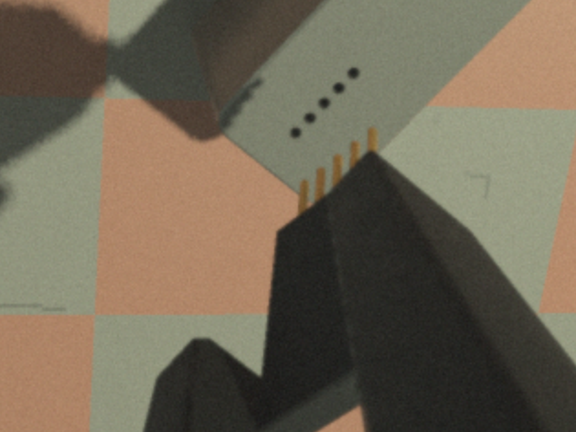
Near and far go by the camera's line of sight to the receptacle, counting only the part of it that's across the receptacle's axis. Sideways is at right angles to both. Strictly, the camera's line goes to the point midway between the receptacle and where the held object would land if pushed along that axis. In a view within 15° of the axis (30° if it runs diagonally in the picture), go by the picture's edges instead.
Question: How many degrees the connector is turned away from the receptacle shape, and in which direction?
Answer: 2° counterclockwise

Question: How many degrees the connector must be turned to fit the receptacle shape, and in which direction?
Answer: 2° clockwise

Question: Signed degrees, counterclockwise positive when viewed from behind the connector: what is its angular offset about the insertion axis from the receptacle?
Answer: +2

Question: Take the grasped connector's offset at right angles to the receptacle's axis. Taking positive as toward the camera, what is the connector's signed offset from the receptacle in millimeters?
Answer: +3.6 mm

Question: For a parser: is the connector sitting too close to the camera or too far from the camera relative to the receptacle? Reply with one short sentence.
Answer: It is too close to the camera.

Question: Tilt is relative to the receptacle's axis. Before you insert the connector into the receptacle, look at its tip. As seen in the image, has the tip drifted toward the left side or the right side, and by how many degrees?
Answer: The right side, 19 degrees

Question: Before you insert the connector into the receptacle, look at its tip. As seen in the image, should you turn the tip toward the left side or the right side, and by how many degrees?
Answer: The left side, 19 degrees

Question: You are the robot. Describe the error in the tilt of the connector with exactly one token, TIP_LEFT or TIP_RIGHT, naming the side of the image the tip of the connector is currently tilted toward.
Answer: TIP_RIGHT

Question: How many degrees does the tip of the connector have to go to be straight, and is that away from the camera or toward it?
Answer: 7°, away from the camera

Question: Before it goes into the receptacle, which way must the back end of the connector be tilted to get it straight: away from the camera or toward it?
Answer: The back end must be tilted 7° toward the camera.

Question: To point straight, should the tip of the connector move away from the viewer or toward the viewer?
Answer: away

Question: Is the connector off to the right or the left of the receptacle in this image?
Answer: The left

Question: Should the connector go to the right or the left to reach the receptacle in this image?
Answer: The right

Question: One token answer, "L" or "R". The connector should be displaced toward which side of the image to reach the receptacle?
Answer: R
